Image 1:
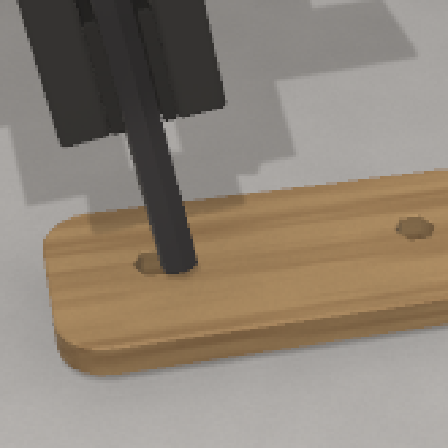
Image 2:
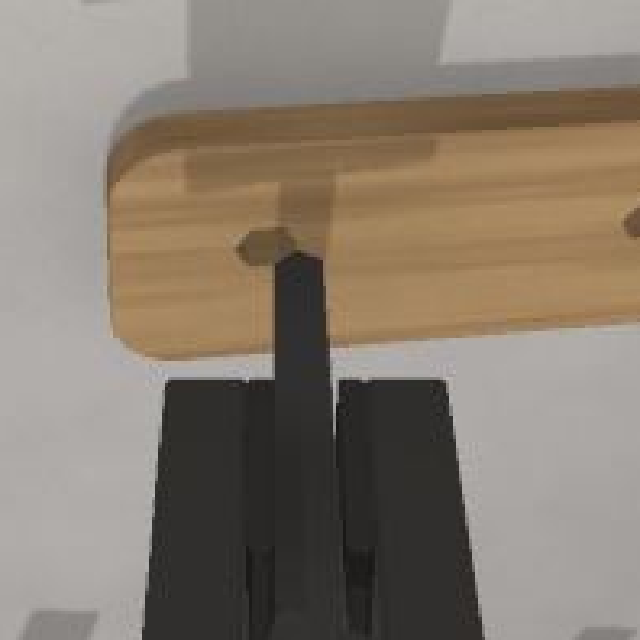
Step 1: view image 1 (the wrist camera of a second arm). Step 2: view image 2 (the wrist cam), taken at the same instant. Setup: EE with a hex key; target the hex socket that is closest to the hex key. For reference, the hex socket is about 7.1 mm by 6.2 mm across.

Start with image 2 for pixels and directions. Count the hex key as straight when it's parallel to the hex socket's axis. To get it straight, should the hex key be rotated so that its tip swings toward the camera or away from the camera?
Toward the camera
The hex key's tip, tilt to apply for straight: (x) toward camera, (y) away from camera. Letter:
x
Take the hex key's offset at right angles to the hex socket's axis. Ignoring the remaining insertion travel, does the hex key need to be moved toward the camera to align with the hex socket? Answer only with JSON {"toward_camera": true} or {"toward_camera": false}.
{"toward_camera": true}
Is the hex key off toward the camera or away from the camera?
away from the camera
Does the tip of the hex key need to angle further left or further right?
Further left
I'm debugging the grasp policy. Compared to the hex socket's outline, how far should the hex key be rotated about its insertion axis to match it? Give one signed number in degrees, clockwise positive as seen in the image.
-21°
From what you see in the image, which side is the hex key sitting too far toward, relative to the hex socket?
The right
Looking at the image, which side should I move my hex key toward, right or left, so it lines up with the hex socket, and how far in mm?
Left, 3.1 mm
